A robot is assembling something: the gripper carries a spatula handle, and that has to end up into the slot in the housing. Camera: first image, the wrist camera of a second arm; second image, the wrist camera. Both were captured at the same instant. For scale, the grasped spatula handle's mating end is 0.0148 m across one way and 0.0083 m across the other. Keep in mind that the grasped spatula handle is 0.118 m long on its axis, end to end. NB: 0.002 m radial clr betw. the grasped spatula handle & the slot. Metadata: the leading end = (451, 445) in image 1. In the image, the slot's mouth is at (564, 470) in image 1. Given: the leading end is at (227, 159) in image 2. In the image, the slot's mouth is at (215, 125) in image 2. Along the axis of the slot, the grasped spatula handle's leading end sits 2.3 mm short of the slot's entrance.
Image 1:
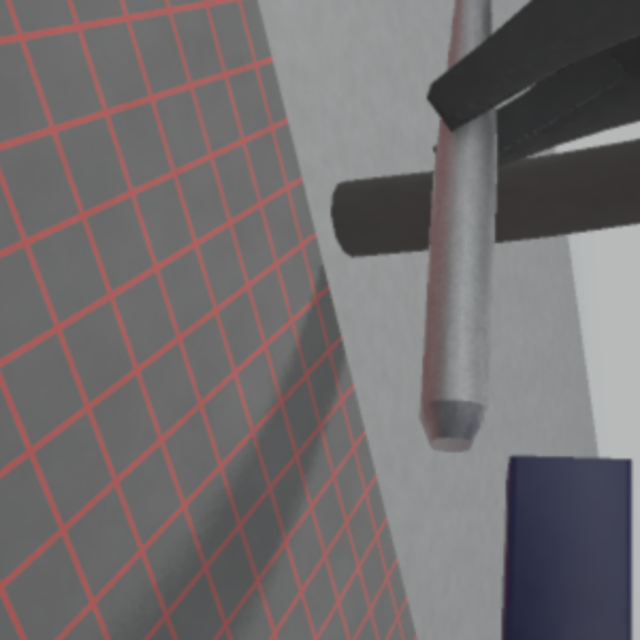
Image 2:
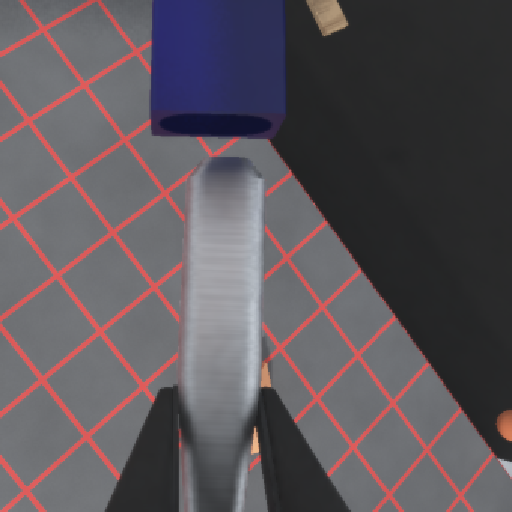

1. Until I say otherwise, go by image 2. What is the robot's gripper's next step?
Roll the spatula handle 6 deg clockwise, as seen from its tail end. Move the spatula handle 2.0 mm left and 14.8 mm towards the camera. Then guide it straight in.
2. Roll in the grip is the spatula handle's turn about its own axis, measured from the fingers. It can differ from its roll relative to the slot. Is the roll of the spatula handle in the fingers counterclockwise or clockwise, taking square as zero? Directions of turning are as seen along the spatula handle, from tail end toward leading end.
counterclockwise
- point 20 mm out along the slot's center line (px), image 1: (567, 322)
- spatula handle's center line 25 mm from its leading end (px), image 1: (460, 261)
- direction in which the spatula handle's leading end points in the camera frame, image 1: [-0.01, 0.96, -0.29]
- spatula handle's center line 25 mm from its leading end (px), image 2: (221, 295)
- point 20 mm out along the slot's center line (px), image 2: (214, 245)
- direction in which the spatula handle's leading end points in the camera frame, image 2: [0.04, -0.98, 0.19]
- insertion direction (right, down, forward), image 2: [0.00, -0.98, 0.19]
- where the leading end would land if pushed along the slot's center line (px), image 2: (227, 147)
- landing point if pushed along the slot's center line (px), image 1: (450, 463)
